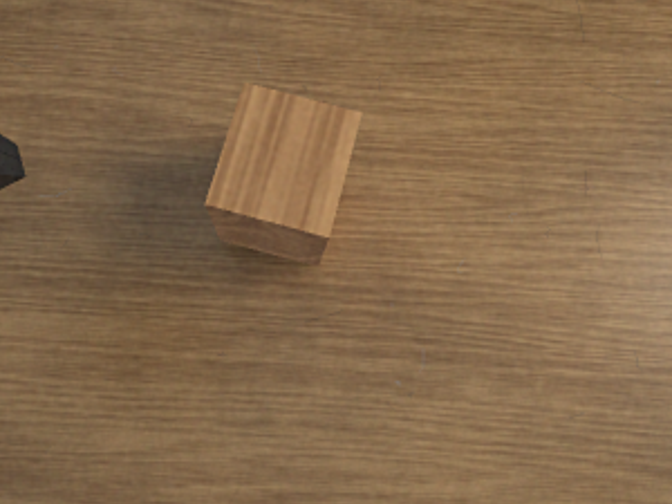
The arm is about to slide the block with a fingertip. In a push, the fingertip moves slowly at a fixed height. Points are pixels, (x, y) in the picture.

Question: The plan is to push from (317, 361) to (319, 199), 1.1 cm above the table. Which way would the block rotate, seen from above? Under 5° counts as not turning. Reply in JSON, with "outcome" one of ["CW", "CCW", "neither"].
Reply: {"outcome": "CCW"}
